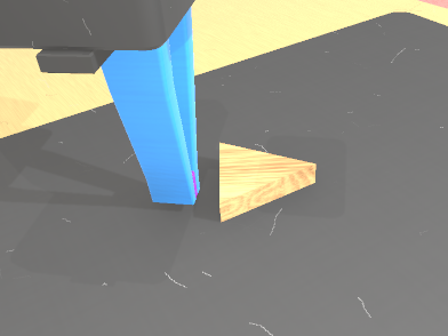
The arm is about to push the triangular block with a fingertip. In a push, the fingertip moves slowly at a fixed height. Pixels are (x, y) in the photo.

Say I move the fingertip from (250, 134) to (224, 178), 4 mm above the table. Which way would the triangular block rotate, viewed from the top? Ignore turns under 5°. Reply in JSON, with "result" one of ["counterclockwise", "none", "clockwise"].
{"result": "counterclockwise"}

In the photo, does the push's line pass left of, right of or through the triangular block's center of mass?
Left of it

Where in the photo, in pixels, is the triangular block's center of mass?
(251, 177)

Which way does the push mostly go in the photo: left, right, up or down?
down
